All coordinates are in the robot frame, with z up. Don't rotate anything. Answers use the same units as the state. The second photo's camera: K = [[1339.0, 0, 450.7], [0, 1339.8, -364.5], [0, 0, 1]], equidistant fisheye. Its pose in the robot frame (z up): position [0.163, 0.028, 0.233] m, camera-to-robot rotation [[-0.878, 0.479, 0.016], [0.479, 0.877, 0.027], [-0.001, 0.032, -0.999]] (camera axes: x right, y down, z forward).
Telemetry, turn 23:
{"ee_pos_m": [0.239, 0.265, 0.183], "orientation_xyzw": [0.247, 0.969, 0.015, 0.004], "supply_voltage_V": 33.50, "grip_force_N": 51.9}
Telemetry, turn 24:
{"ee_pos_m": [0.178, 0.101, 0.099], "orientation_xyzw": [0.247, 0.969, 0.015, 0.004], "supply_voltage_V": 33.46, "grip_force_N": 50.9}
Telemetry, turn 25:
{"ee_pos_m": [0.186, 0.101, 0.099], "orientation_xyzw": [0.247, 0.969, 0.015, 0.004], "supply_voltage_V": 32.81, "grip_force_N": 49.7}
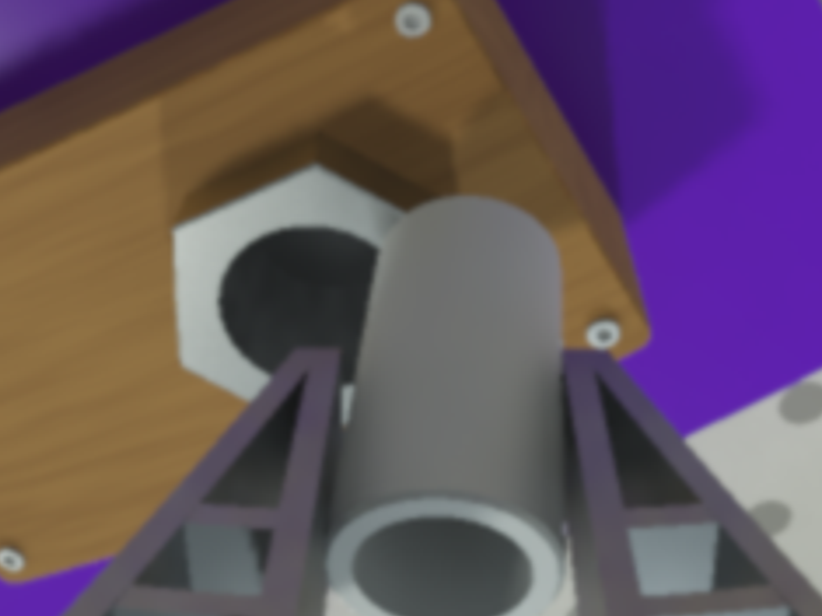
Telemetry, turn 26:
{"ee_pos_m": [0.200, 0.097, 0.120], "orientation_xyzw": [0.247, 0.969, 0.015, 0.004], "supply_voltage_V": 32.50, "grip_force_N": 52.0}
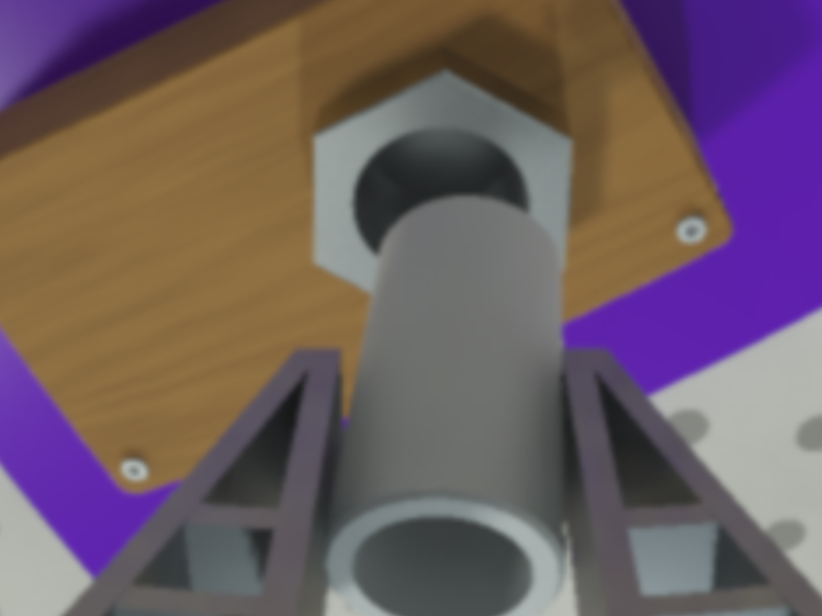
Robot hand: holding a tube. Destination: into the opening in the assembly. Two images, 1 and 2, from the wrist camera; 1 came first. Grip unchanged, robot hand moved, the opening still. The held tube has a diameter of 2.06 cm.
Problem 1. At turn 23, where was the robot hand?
[0.239, 0.265, 0.183]
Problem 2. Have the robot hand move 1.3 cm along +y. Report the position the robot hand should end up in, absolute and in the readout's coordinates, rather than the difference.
[0.200, 0.110, 0.120]
